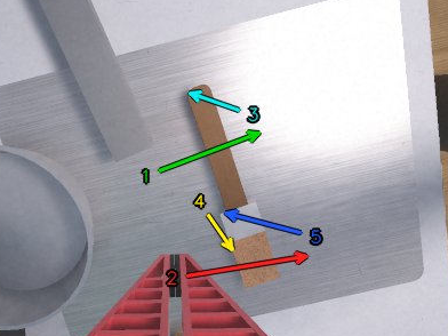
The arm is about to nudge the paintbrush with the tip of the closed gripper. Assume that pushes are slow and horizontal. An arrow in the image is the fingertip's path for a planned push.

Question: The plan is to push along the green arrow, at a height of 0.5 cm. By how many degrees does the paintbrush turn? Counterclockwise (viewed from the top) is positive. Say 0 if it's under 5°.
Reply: -31
